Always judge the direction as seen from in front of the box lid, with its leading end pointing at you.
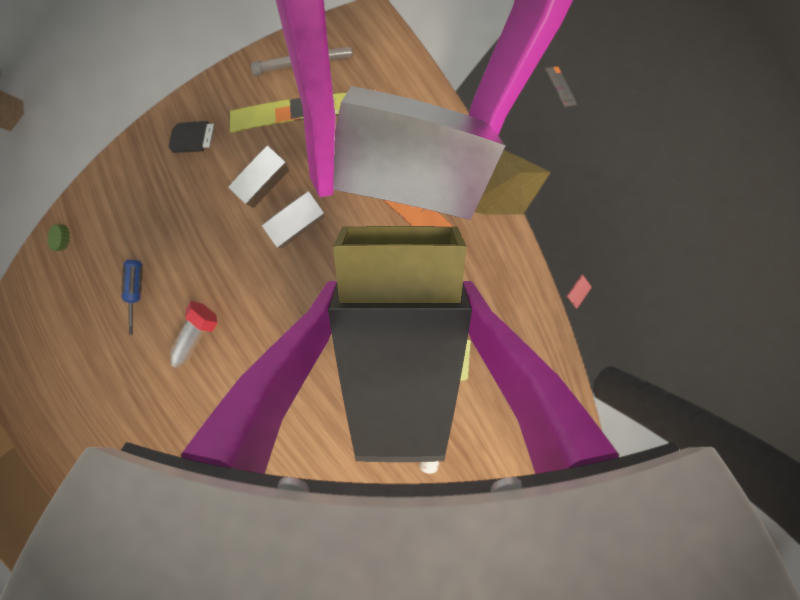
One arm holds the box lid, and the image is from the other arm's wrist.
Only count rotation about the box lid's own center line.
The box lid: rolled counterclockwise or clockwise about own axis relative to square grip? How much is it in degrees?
27° counterclockwise

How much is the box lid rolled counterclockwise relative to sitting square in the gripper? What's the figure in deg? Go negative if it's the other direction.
27
